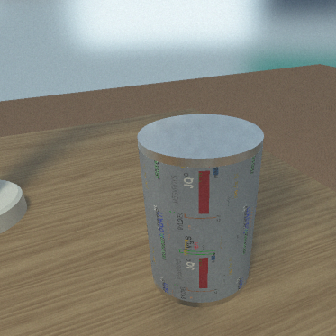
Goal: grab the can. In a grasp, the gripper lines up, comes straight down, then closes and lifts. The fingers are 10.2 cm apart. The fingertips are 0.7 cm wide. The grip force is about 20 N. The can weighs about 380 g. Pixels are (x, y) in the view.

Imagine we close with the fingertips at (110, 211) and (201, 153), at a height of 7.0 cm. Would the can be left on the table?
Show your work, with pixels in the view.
Way in: clear.
The fingers overlap it by 4.0 cm from their tips.
They meet a corner or a slope.
That's too steep for friction to hold.
Answer: Yes.
